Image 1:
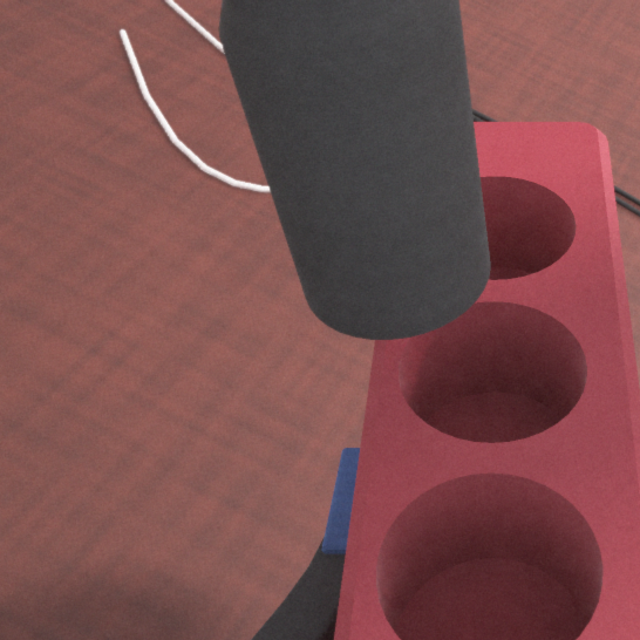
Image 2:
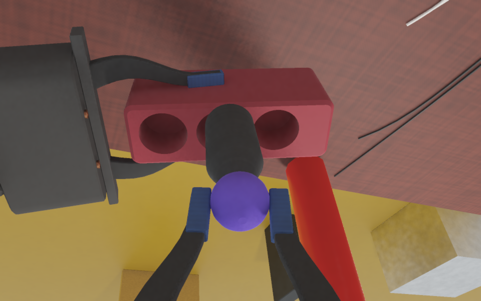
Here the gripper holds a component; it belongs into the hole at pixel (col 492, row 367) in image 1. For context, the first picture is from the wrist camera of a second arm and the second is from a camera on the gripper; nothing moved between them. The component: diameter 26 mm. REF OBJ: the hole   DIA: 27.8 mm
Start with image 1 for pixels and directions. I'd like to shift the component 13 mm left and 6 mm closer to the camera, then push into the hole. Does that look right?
No. That move goes the wrong way. Tilt the component's rear end 4° right, pivoting on its leading end. Shift the component 13 mm right and 6 mm closer to the camera. Then slide it straight in.
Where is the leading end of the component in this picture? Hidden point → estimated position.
[398, 274]
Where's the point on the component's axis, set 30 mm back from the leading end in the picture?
[355, 81]
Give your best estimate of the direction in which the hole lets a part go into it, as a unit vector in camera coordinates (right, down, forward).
[0.00, 0.68, 0.73]
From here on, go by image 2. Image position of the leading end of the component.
[229, 125]
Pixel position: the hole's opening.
[220, 132]
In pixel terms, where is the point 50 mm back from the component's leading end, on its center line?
[236, 179]
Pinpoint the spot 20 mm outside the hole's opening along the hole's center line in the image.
[222, 152]
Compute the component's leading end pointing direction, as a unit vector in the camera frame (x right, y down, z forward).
[-0.09, -0.51, 0.86]
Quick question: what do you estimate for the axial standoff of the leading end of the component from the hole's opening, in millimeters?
14 mm
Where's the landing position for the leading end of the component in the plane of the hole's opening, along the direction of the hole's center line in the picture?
[227, 112]
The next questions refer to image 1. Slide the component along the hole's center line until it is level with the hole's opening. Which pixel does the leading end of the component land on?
[406, 345]
